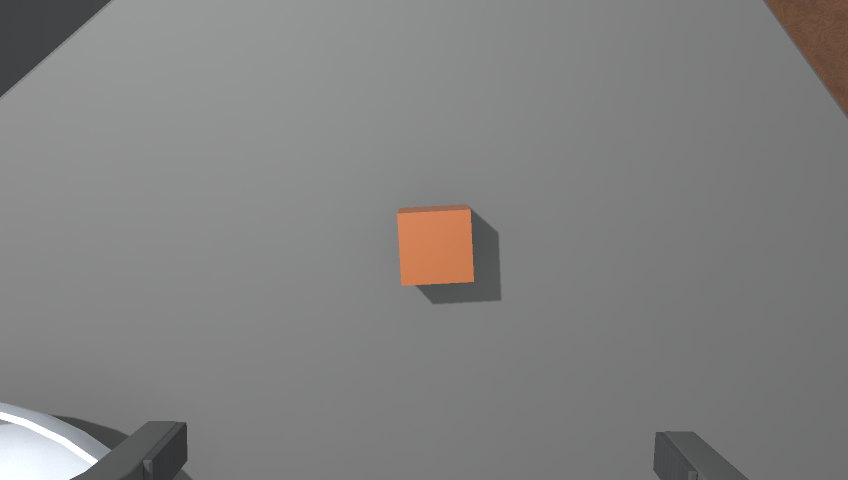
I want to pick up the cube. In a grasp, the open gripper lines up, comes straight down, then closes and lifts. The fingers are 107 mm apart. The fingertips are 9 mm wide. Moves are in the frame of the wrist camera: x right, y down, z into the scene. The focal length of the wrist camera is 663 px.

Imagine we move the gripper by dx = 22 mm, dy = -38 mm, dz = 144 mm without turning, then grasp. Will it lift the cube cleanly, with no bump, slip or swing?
Yes

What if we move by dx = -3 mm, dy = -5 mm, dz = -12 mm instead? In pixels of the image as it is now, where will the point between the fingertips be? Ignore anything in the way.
[406, 441]

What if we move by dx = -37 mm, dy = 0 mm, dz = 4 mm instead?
[263, 440]

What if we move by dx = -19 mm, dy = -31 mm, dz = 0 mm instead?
[336, 308]
